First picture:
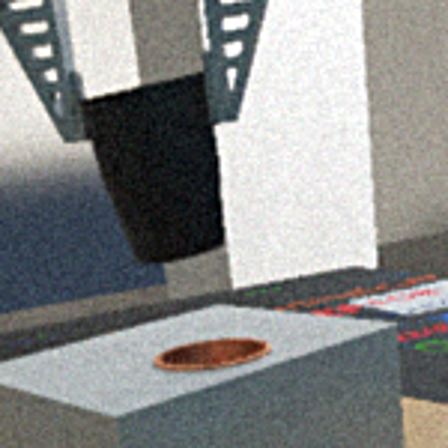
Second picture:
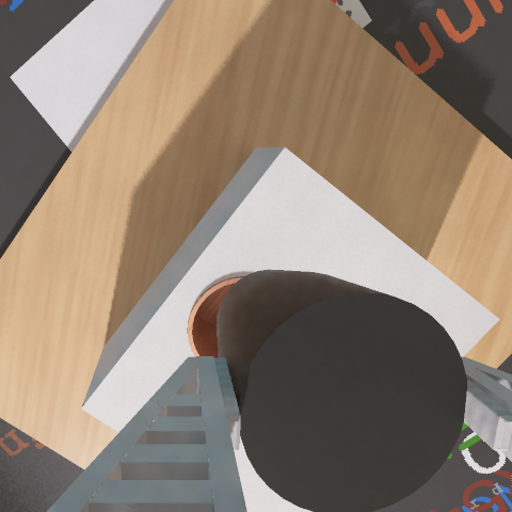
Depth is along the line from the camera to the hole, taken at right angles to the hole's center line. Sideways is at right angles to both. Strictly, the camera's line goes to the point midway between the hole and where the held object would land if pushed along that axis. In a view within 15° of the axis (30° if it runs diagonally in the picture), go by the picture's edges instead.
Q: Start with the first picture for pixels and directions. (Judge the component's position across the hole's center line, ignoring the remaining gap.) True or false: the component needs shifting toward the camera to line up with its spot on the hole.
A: False

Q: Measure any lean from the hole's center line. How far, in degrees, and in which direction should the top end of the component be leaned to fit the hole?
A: 6° to the right

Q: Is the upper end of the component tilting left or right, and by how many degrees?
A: Left, 6 degrees

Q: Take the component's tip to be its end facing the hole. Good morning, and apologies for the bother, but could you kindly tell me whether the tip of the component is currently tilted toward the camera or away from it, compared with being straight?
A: Away

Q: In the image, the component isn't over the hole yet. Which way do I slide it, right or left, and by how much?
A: Right, 4 mm

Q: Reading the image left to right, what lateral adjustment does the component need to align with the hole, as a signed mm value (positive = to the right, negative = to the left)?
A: +4 mm

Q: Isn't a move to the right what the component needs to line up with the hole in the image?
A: Yes
